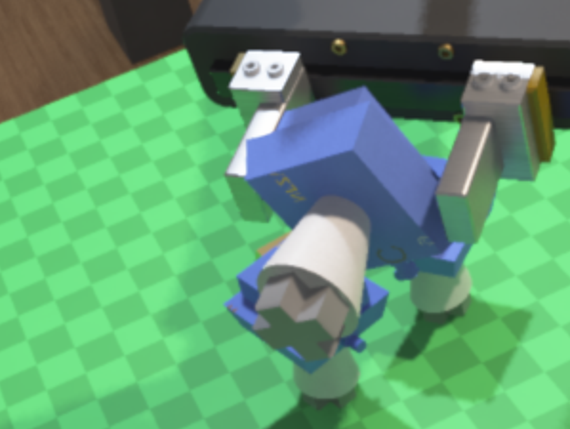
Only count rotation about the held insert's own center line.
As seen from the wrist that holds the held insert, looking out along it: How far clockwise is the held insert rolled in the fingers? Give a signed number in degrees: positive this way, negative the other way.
24
